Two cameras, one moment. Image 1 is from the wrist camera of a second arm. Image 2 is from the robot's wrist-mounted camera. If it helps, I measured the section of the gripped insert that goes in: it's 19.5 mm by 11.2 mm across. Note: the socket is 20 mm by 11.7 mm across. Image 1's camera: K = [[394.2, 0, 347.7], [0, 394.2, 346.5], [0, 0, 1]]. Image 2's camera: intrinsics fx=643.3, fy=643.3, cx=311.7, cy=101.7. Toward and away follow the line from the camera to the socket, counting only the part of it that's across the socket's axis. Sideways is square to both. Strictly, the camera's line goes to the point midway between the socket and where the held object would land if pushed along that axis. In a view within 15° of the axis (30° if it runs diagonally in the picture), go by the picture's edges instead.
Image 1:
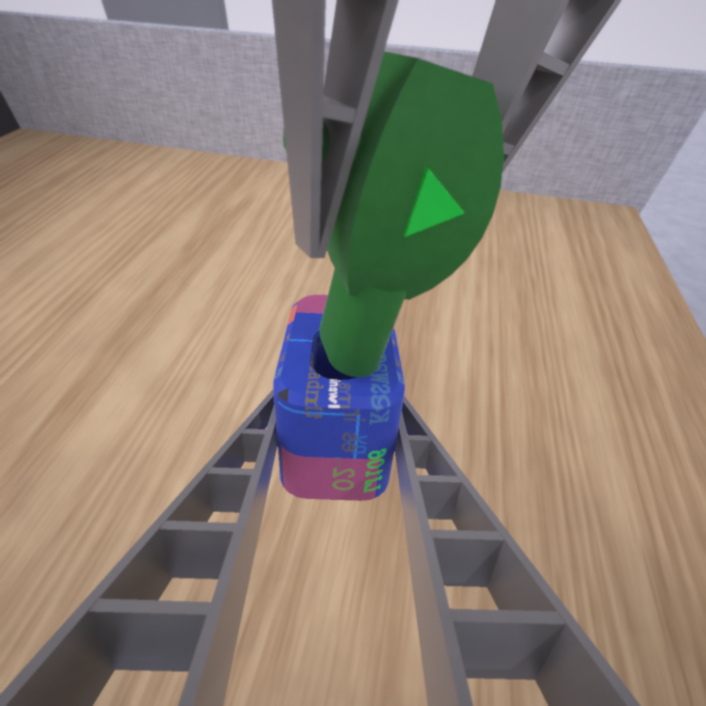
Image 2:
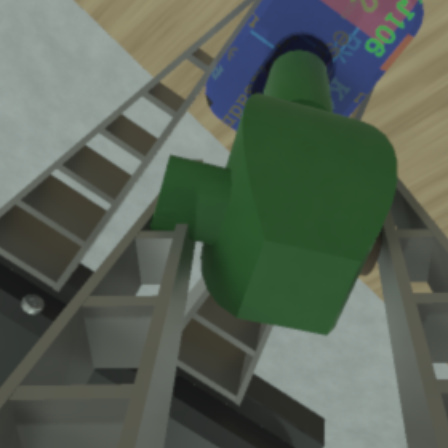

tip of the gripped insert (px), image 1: [347, 349]
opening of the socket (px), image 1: [339, 350]
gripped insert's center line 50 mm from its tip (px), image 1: [428, 89]
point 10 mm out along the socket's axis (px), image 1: [341, 312]
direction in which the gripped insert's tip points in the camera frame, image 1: [-0.24, 0.78, 0.57]
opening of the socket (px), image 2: [291, 80]
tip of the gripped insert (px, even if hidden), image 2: [292, 92]
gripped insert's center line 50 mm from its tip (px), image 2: [297, 273]
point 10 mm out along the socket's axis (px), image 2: [283, 97]
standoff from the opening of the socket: 1.5 mm
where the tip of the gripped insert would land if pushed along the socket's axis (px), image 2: [293, 90]
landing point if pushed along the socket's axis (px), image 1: [346, 354]

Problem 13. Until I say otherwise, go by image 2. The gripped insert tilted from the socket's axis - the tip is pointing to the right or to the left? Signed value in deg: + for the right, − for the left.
-11

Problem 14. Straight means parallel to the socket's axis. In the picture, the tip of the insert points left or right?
left

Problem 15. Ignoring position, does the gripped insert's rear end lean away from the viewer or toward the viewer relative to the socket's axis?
away

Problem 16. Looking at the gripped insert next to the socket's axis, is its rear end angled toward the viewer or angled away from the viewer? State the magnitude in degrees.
away, 4 degrees

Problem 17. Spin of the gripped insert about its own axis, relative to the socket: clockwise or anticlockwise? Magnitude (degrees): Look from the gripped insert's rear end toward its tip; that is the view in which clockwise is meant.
anticlockwise, 17 degrees

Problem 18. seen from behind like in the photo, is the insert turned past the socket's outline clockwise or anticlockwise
anticlockwise

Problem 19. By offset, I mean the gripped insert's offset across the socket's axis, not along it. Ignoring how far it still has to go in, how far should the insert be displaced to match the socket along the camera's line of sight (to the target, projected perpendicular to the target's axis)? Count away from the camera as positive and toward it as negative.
-1.8 mm

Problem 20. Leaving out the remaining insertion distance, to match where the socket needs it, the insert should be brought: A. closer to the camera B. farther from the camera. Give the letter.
A

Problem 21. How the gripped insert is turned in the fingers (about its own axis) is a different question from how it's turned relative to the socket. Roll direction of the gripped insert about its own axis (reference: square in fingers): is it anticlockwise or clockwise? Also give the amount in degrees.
clockwise, 16 degrees

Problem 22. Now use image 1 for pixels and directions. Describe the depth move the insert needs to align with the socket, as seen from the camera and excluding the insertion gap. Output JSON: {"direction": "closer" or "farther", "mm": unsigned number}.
{"direction": "farther", "mm": 1.5}

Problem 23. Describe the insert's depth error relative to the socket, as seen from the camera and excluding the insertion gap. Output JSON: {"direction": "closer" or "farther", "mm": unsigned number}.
{"direction": "closer", "mm": 1.5}
